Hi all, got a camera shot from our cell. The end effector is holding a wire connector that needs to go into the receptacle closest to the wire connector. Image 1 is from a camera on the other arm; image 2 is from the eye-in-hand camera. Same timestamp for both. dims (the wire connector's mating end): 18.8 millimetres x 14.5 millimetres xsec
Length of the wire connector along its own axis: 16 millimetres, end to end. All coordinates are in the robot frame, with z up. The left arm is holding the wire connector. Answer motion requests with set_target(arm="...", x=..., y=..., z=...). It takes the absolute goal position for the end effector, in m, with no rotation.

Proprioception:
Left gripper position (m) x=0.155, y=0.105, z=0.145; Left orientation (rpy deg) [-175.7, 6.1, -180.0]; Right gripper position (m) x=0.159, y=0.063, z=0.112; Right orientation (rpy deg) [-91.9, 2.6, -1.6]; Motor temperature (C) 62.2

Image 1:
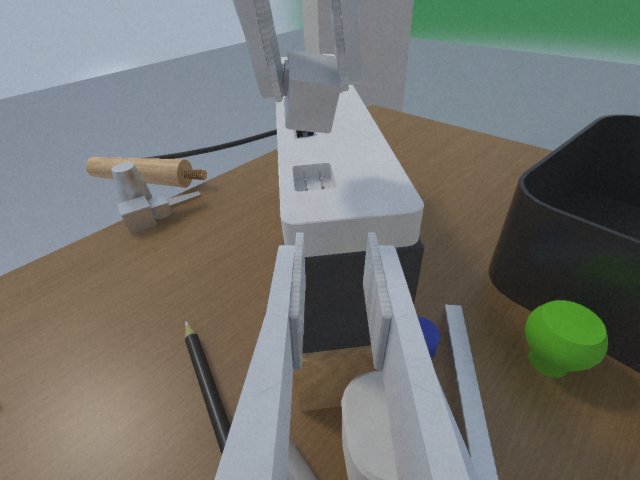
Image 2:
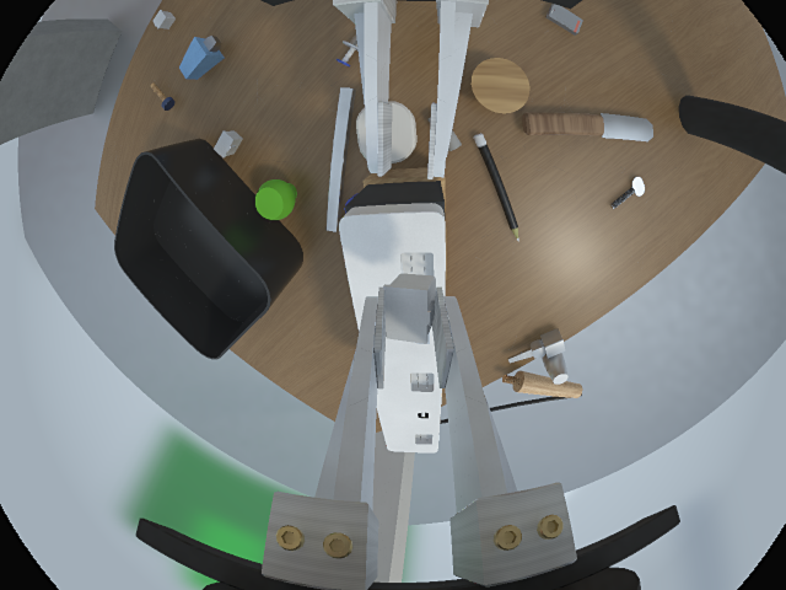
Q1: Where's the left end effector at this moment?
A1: x=0.155, y=0.105, z=0.145

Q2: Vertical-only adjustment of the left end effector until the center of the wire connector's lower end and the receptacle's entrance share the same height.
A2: set_target(arm="left", x=0.155, y=0.105, z=0.122)
